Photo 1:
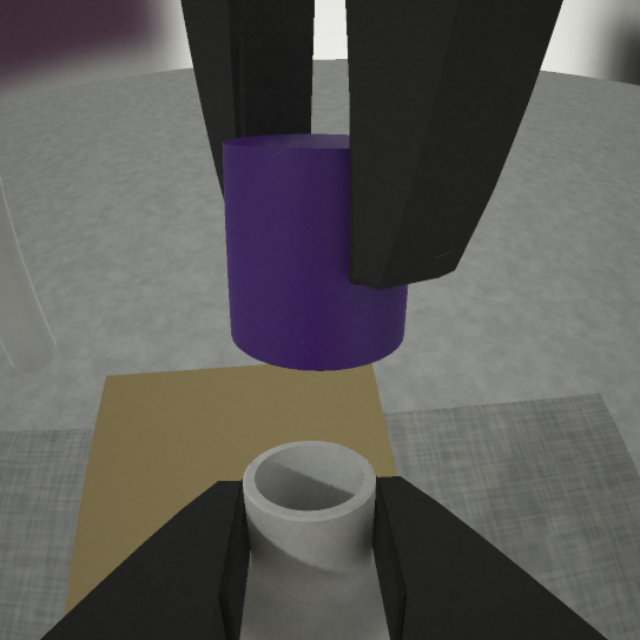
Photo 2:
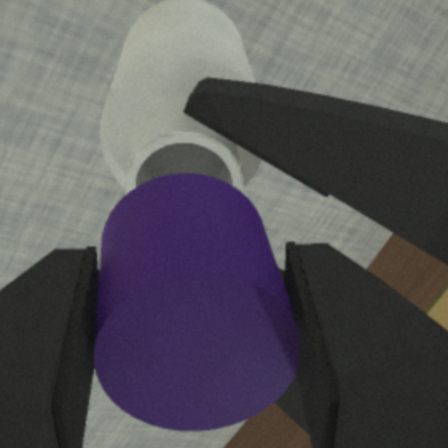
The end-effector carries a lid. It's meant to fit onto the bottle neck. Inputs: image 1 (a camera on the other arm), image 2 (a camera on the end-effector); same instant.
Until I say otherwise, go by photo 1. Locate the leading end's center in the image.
(317,330)

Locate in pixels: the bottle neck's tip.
(309,475)

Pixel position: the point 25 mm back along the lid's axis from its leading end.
(319,170)

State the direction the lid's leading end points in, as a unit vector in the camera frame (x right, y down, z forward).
[-0.02, 0.89, 0.46]

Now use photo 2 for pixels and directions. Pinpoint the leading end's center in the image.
(183,246)

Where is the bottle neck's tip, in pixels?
(184,187)

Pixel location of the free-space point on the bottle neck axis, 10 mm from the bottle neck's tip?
(184,210)

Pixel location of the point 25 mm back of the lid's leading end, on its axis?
(195,339)

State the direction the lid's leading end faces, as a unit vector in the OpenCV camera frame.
[-0.10, -0.30, 0.95]

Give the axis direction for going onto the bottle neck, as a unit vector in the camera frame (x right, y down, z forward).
[-0.04, -0.29, 0.96]

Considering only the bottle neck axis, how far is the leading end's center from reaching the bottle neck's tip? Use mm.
27.3 mm

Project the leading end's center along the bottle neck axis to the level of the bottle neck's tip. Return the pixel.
(183,177)

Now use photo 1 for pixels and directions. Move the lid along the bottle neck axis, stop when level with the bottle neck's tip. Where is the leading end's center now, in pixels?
(319,471)

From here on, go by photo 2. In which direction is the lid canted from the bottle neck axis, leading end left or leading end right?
left

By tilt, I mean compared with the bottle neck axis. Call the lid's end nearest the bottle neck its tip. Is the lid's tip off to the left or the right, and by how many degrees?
The left, 4°

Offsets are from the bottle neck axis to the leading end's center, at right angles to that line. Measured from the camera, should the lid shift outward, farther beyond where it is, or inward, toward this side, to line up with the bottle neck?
Outward
